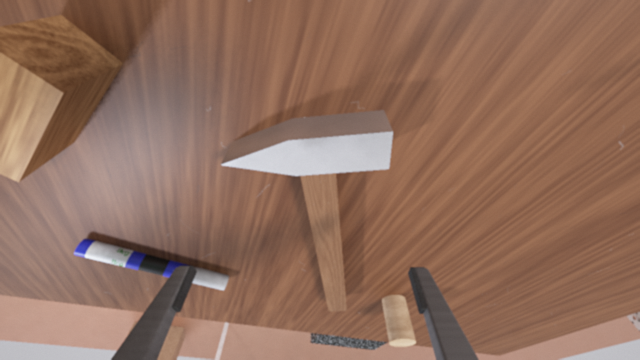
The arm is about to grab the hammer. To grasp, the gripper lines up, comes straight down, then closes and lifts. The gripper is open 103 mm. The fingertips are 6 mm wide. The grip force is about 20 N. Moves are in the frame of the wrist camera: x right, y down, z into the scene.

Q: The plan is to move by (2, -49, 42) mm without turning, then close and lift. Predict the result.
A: It's held firmly, and lifts cleanly.
